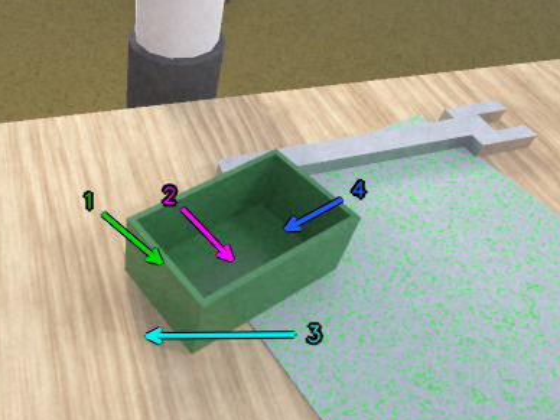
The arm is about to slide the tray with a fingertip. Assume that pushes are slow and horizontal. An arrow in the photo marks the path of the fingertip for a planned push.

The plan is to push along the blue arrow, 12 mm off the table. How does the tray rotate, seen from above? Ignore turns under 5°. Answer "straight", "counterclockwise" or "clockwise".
straight
